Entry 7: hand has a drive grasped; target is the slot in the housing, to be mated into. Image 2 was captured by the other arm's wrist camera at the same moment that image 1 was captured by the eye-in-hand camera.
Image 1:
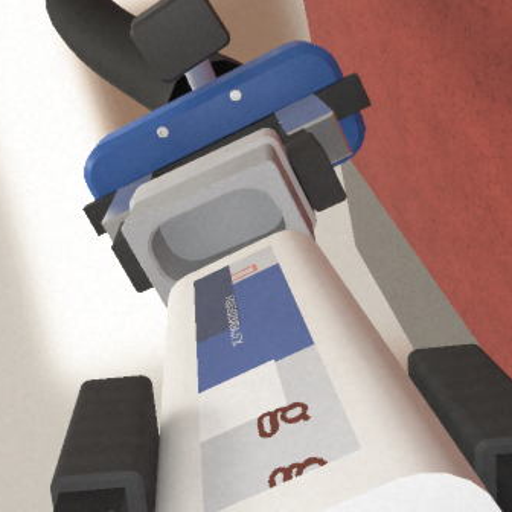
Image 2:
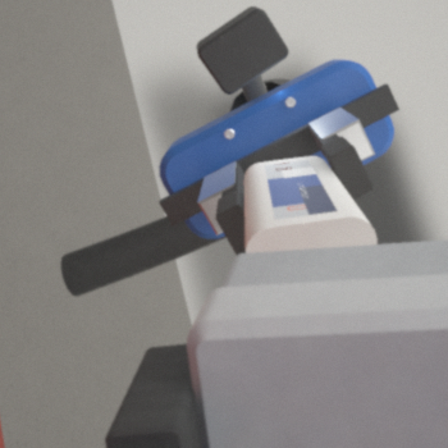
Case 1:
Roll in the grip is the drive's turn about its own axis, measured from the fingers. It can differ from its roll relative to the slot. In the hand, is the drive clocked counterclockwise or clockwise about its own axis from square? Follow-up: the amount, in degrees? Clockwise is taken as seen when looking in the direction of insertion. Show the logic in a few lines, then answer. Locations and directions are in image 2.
Across its tip, its midline runs from [246, 262] to [377, 244]
Square in the fingers, that would run from [253, 283] to [371, 223]
So it's rolled about 21° counterclockwise
Answer: counterclockwise, 21°
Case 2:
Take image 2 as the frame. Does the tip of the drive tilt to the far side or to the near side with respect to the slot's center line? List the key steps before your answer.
Tip at [312, 253]
50 mm back along its center line: [292, 195]
If it were straight, that would be at [315, 199]
The difference has a component of 5.6 px to the near side
At about 2.66 px/mm, that's 5.6 / 2.66 = 2.1 mm
Its tail end leans asin(2.1 / 50) = 2° that way, so its tip points to the far side
Answer: far side
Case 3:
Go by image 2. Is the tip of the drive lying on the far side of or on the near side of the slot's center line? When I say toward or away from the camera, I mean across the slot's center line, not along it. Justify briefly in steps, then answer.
Image 2: tip at [312, 253], slot at [358, 316]
Image 1: tip at [248, 290], slot at [217, 239]
Let g be the gap along the axis, d the offset away from image 2's camera, and s the offset to the right in image 2
s ≈ -9.7 mm
In image 2 it looks 16.5 mm out along the axis: 0.49 g - 0.87 d - 0.09 s = 16.5
In image 1 it looks 9.4 mm out along the axis: 0.43 g + 0.71 d + 0.55 s = 9.4
Solving: g = 33.1 mm, d = 0.7 mm
Answer: far side
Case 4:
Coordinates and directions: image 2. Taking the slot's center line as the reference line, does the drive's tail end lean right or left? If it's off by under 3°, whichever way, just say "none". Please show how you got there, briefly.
Tip at [312, 253]
50 mm back along its center line: [292, 195]
If it were straight, that would be at [315, 199]
The difference has a component of 22.6 px left
At about 2.75 px/mm, that's 22.6 / 2.75 = 8.2 mm
Its tail end leans asin(8.2 / 50) = 9° that way, so its tip points right
Answer: left
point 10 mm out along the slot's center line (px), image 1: [214, 256]
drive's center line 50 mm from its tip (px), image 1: [292, 453]
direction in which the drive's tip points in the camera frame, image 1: [0.02, -0.16, 0.99]
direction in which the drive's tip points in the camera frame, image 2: [0.08, 0.20, -0.98]
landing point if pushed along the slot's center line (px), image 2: [308, 320]
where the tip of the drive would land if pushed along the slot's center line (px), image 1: [250, 226]
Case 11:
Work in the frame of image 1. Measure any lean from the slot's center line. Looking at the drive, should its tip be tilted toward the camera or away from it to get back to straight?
toward
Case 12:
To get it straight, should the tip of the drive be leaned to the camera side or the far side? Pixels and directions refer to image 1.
Lean it 7° to the camera side.
